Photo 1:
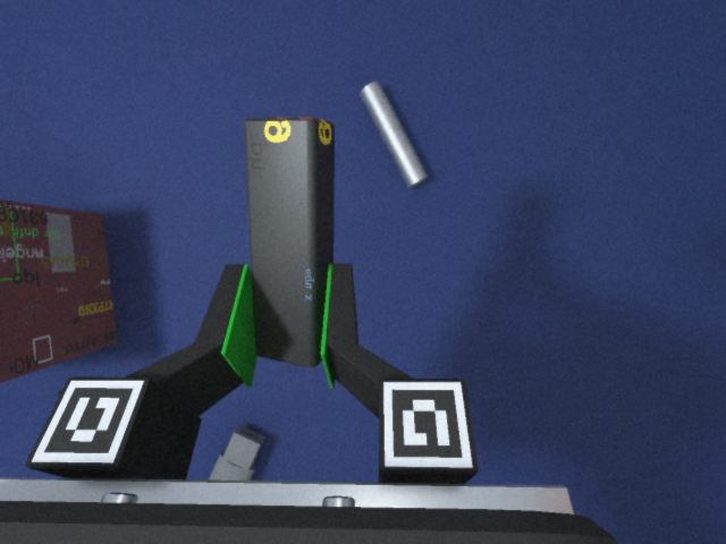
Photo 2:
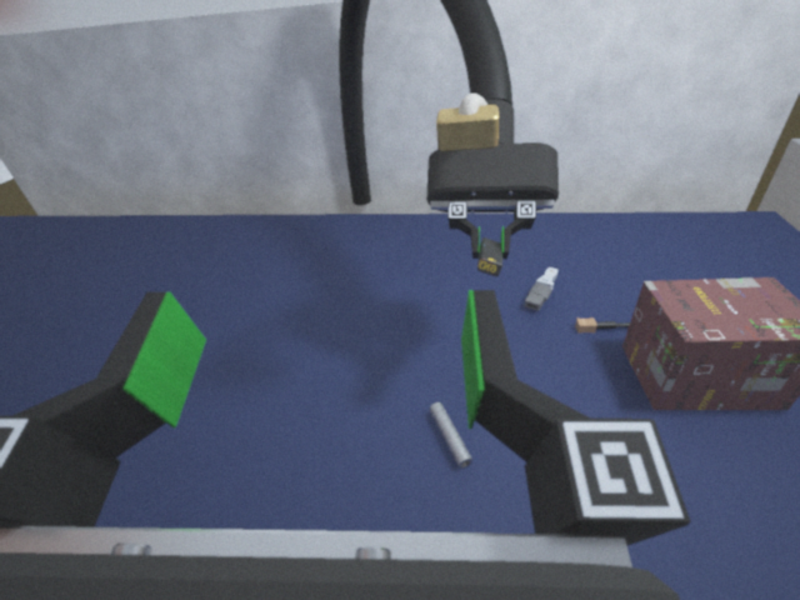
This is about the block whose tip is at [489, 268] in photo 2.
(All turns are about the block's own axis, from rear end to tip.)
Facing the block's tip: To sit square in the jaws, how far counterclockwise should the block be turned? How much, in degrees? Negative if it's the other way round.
+18

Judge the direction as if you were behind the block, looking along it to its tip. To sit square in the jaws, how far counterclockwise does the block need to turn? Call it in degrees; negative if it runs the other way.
-18

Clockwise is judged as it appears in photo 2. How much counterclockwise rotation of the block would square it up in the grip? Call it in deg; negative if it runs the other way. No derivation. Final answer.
+18

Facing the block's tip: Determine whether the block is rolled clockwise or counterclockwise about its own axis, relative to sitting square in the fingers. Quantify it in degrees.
Clockwise, 18 deg
